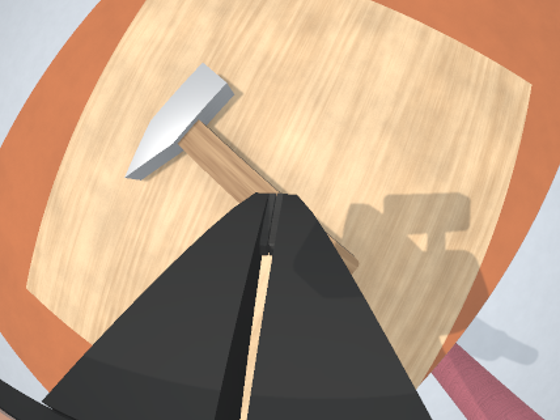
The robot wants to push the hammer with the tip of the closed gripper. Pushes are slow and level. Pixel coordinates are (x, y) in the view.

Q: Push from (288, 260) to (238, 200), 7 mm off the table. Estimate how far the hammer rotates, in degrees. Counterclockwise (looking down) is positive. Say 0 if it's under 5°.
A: 0
